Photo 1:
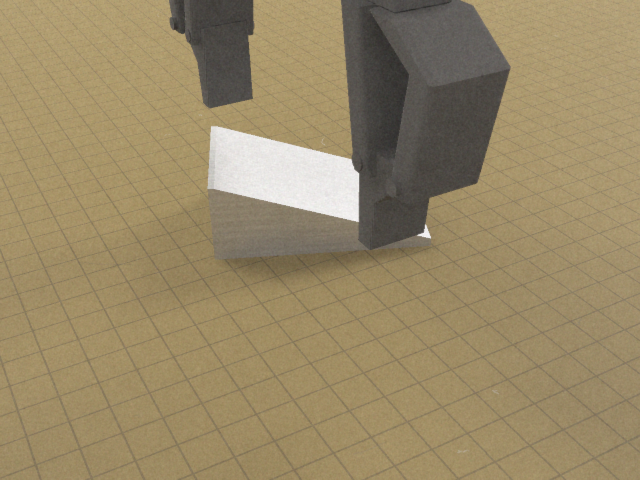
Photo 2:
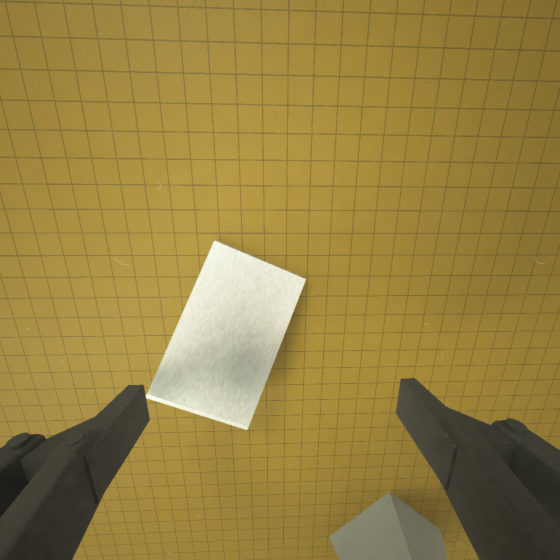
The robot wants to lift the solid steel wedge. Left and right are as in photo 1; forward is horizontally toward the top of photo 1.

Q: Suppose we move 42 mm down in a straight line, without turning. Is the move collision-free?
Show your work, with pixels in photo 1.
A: Path of the gripper's tip: (297, 157) to (301, 269)
Height above the table: 37 mm to -5 mm
After 10 mm, a finger hits the solid steel wedge at (211, 134).
Answer: No.
